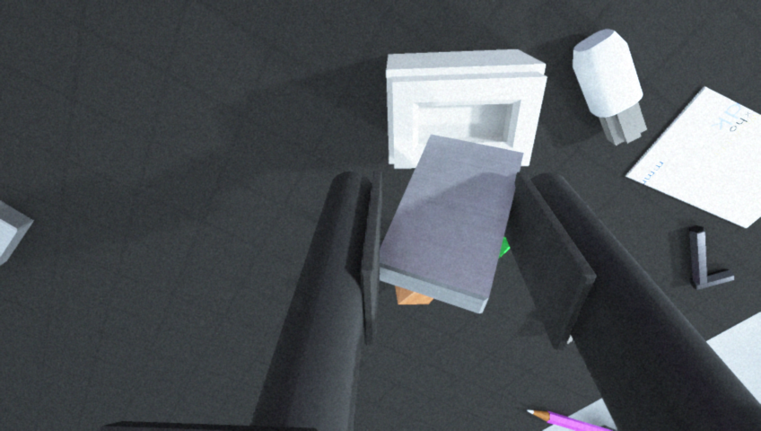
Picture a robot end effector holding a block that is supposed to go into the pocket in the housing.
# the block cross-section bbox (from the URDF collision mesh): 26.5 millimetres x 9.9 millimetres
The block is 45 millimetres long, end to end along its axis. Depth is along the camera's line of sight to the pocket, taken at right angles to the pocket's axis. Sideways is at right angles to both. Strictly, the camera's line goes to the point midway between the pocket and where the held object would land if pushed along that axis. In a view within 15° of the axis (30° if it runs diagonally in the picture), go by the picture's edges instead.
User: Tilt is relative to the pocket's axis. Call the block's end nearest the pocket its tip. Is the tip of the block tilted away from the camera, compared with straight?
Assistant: No

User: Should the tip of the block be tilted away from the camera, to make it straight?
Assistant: Yes

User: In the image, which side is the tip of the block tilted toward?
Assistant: Right

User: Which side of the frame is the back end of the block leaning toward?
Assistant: Left

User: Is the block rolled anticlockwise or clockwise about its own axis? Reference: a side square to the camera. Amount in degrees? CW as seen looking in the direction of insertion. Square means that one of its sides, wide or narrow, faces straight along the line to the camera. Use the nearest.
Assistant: anticlockwise, 6°

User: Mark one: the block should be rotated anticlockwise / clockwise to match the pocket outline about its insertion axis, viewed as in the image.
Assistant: anticlockwise

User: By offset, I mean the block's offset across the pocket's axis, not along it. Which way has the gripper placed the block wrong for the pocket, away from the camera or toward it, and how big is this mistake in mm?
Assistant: Away from the camera, 4.9 mm.

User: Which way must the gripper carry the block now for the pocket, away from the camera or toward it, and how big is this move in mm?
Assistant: Toward the camera, 4.9 mm.
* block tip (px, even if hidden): [474, 153]
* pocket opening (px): [464, 126]
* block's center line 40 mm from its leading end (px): [434, 270]
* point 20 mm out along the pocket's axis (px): [476, 151]
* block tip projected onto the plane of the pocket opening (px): [468, 140]
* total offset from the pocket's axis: 5.0 mm
